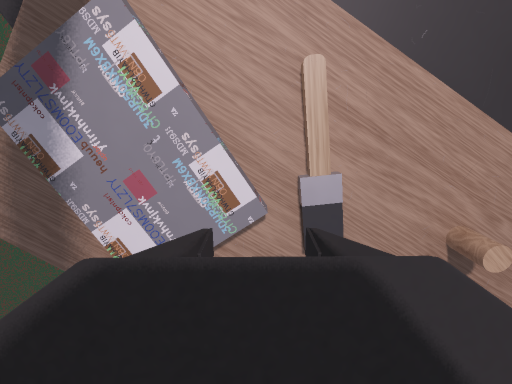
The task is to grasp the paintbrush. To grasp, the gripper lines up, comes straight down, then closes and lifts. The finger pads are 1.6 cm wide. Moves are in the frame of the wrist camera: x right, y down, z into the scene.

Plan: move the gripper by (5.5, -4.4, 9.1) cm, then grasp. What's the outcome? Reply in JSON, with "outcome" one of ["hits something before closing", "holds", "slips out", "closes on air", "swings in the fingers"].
{"outcome": "holds"}

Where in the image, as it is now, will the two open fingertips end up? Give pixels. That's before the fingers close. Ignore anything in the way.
(291, 173) and (348, 173)

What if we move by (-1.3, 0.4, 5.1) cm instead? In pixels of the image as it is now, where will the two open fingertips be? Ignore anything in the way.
(206, 233) and (275, 233)
